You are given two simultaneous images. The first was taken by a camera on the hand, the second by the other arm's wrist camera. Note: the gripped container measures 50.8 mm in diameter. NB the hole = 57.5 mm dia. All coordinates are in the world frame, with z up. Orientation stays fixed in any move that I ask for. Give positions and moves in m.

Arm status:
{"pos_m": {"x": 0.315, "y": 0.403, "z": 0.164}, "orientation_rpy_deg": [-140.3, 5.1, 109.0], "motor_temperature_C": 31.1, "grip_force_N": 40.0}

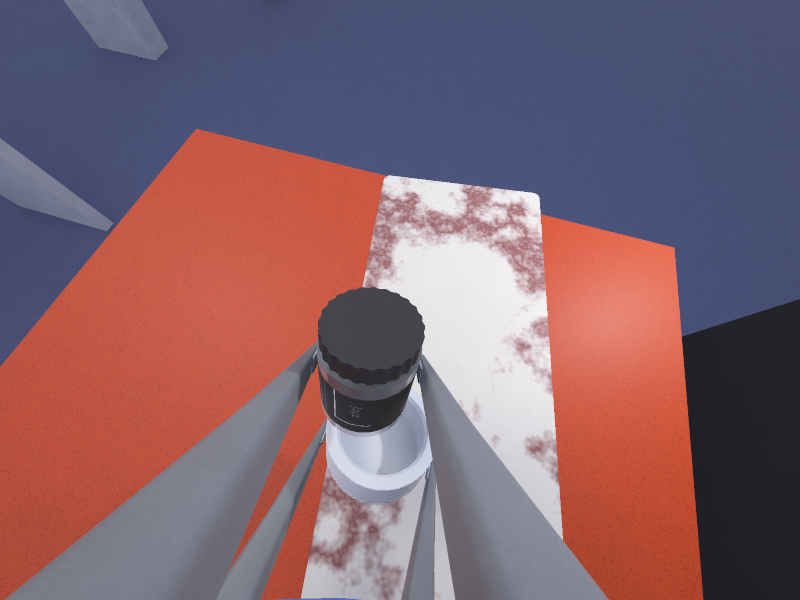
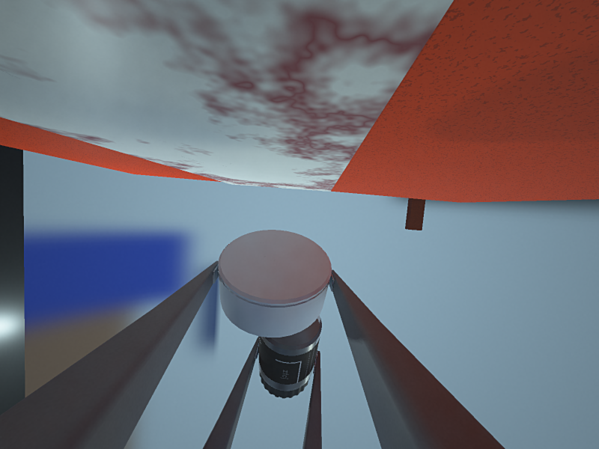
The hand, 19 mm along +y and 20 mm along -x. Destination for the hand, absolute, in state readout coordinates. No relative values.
{"x": 0.295, "y": 0.422, "z": 0.164}
